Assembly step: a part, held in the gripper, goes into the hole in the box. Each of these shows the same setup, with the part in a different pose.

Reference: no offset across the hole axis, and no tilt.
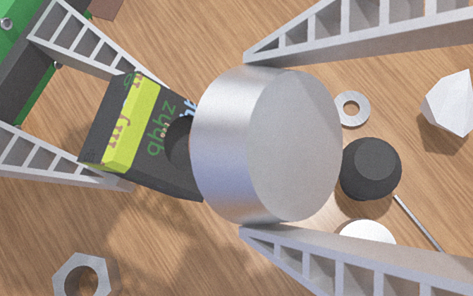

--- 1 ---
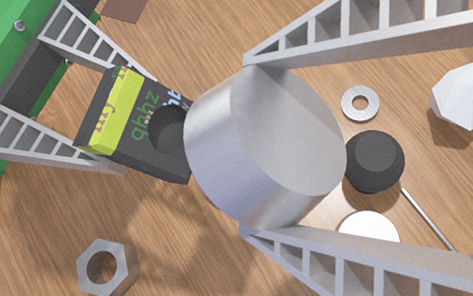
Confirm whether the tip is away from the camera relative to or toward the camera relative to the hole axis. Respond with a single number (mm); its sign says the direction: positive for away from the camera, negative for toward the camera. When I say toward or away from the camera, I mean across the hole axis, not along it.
+1.9

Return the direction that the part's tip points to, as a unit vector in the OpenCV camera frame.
[-0.60, 0.46, 0.65]

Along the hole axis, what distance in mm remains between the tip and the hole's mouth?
29.6 mm
